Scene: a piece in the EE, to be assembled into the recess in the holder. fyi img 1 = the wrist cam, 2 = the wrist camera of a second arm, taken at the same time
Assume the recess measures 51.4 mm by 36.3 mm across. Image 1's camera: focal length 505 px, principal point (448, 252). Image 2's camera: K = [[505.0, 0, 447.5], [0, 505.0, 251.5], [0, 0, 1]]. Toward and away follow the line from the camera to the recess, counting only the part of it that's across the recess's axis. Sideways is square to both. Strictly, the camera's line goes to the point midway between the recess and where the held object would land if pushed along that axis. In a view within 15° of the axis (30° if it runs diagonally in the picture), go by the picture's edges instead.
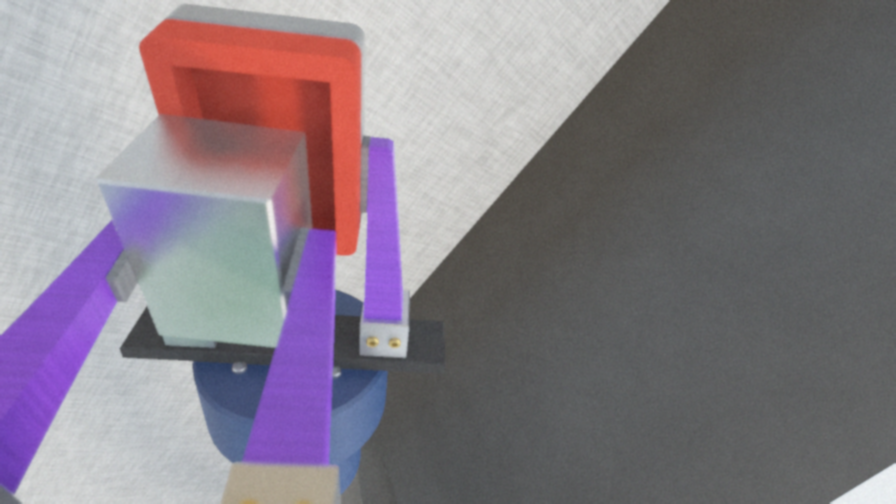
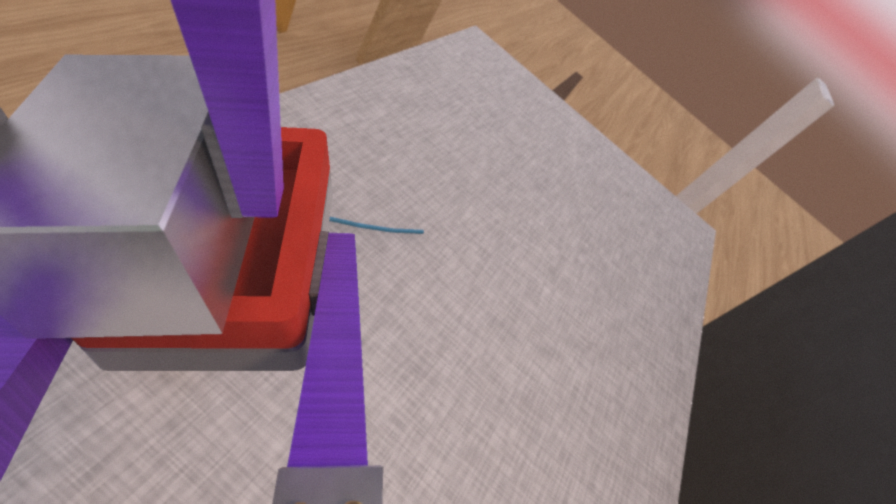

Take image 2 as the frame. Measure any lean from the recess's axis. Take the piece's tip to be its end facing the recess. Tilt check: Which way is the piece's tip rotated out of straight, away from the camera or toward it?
The tip is rotated 3° toward the camera.
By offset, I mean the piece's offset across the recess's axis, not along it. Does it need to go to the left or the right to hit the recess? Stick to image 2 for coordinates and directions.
right
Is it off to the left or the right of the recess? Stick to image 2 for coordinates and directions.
left
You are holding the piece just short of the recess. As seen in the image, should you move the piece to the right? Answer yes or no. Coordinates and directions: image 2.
Yes
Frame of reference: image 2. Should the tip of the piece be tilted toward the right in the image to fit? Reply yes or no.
no
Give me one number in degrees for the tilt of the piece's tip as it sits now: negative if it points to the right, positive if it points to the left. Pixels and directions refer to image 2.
-3°
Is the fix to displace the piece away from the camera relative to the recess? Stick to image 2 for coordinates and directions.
Yes
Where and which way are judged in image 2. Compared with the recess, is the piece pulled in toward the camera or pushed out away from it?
Pulled in
